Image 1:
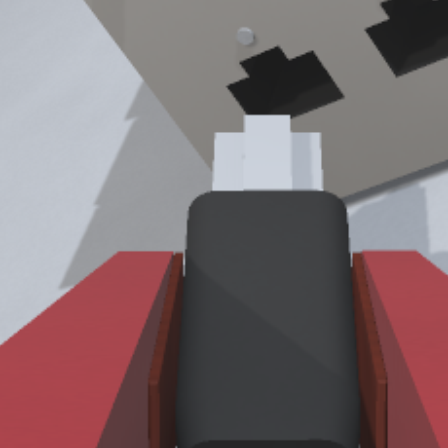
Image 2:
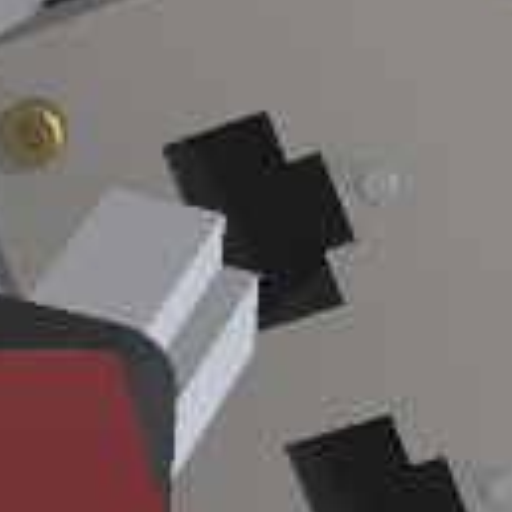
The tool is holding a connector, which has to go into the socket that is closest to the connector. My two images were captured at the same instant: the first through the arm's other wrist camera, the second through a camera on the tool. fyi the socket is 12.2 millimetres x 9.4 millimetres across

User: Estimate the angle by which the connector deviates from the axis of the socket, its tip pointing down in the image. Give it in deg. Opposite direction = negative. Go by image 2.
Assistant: -13.1

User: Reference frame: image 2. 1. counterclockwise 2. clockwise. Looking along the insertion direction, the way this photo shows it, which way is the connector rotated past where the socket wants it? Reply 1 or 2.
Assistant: 2

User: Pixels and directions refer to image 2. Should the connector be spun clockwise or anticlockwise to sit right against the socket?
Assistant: anticlockwise

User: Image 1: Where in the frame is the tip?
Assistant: [267, 155]

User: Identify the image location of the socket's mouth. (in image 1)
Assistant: [285, 91]

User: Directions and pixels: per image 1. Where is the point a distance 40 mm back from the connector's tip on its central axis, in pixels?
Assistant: [267, 398]

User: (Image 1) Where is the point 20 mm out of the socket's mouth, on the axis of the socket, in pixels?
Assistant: [246, 199]

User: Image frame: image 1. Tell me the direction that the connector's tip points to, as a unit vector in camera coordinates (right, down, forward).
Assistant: [-0.01, -0.56, 0.83]

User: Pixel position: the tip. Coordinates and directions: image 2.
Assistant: [164, 287]

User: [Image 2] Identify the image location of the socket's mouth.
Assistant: [252, 225]

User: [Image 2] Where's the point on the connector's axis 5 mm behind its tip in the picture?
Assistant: [131, 334]

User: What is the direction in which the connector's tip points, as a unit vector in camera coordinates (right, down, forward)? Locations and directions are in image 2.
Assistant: [0.31, -0.45, 0.84]

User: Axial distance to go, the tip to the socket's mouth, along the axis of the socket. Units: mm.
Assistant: 11 mm

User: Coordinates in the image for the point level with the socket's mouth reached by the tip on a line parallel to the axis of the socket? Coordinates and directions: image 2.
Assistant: [240, 228]

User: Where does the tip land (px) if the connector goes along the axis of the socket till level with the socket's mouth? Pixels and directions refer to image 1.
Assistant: [288, 96]
